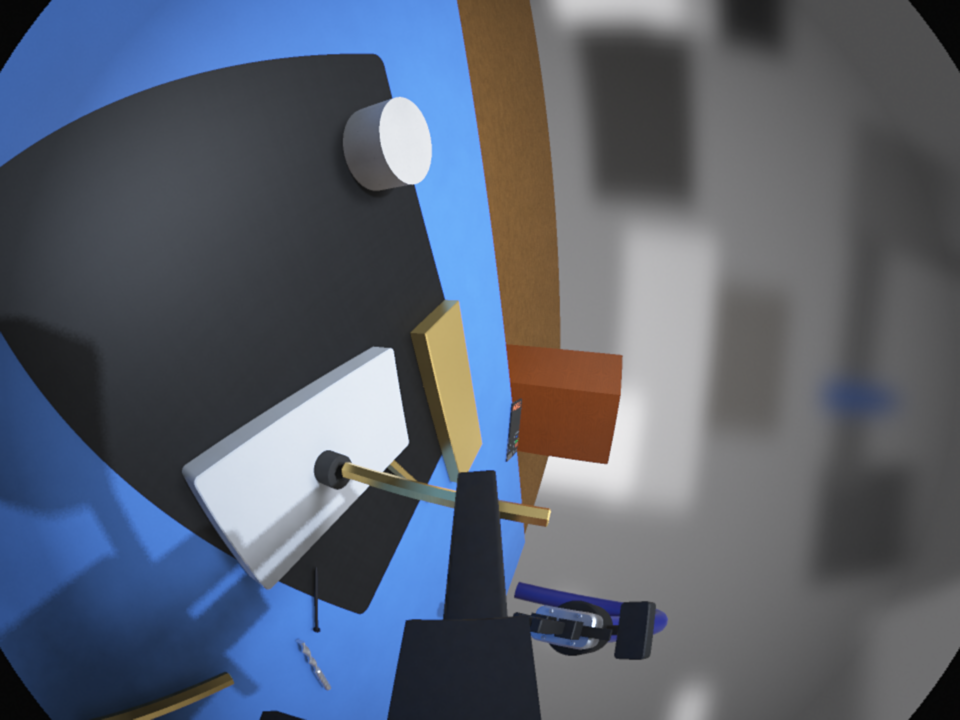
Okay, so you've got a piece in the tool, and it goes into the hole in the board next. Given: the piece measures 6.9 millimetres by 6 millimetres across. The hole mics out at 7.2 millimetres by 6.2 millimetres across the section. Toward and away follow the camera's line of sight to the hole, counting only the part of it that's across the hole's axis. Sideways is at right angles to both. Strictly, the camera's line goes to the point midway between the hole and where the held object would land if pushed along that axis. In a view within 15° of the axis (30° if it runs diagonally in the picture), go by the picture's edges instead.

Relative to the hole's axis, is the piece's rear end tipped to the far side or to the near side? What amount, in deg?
Far side, 4.6°
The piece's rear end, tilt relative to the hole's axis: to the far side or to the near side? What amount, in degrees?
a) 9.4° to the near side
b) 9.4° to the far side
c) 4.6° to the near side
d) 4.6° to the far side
d
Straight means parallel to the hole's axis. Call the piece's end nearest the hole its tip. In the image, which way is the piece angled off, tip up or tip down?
Tip down
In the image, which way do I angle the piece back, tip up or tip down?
Tip up
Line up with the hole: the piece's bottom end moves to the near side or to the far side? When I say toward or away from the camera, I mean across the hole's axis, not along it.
Far side
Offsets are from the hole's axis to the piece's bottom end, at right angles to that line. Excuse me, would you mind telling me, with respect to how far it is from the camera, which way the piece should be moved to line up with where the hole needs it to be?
Farther from the camera
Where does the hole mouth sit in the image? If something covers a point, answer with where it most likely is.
(341, 472)
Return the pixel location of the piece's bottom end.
(345, 469)
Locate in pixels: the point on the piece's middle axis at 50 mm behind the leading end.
(460, 500)
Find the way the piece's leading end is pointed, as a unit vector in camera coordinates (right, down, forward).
[-0.96, -0.10, 0.28]
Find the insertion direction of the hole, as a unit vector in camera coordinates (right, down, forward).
[-0.93, -0.10, 0.36]
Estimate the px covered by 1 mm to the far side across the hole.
1.5
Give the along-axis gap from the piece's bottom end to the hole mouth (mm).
4 mm
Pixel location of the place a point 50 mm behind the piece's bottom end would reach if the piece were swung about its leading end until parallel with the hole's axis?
(456, 504)
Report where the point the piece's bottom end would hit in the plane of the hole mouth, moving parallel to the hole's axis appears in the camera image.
(339, 466)
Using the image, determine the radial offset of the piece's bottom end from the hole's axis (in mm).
3 mm
